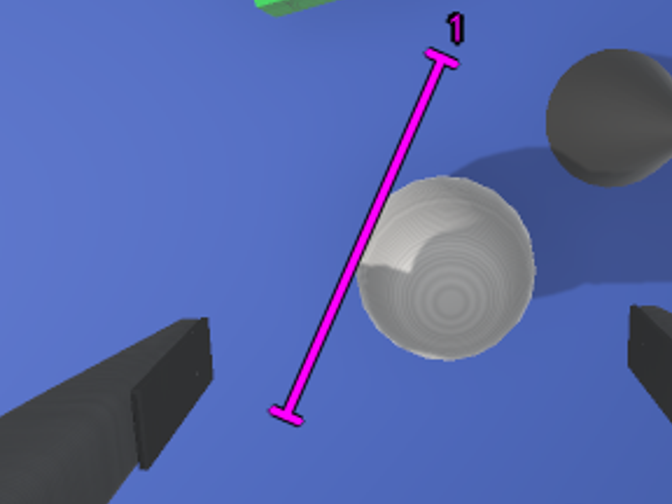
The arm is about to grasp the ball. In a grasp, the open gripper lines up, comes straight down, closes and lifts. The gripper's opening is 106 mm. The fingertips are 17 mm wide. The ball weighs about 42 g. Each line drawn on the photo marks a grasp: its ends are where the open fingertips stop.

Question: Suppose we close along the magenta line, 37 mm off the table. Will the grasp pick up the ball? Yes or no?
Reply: No
